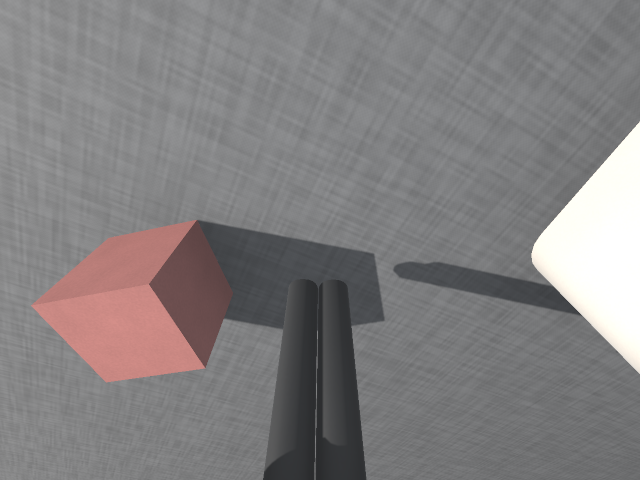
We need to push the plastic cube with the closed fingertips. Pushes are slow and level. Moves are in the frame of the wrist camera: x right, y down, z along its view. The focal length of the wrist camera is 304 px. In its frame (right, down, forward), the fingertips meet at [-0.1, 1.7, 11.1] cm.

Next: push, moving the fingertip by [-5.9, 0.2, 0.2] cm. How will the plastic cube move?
It slides, and turns counterclockwise by about 15° (seen from above).

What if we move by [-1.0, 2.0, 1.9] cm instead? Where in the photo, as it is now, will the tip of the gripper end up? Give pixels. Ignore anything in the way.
[294, 324]

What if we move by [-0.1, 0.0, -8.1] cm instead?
[299, 410]
